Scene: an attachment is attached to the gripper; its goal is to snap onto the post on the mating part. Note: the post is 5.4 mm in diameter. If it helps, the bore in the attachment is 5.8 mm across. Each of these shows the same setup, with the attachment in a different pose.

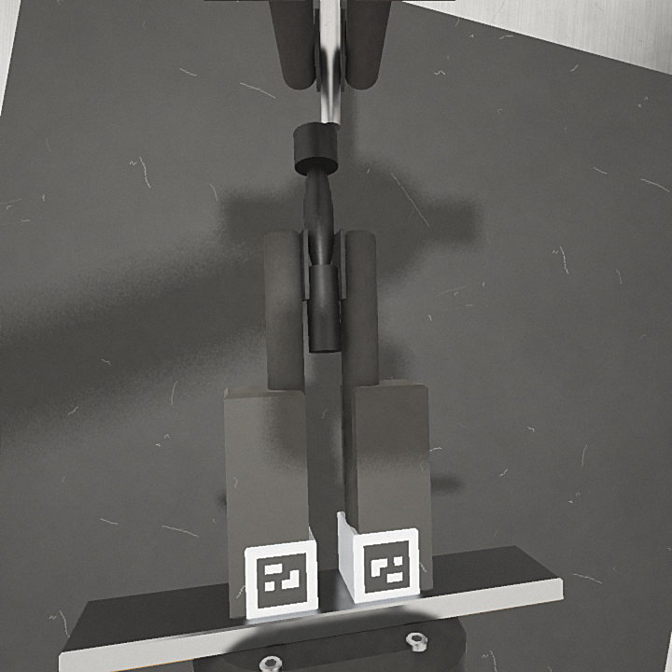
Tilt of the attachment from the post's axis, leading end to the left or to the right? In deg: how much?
left, 3 deg
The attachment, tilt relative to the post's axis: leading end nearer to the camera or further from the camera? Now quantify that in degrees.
further, 2 deg
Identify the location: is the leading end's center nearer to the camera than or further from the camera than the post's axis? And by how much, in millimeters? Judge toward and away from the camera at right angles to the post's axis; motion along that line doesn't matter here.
further, 0.9 mm
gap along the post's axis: 1.3 mm

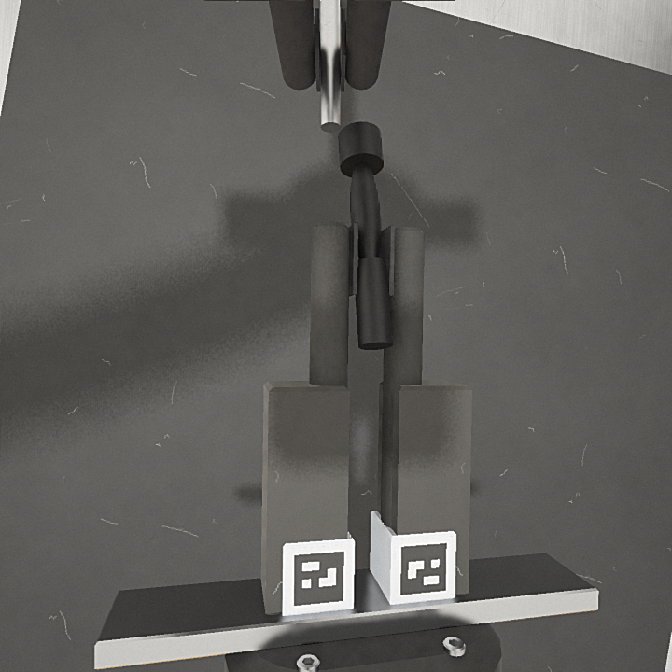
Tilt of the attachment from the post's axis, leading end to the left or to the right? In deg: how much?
left, 3 deg
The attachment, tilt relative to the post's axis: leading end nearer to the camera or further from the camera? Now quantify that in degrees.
further, 9 deg
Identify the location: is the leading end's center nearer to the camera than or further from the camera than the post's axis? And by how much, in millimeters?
further, 2.4 mm
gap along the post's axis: 1.1 mm
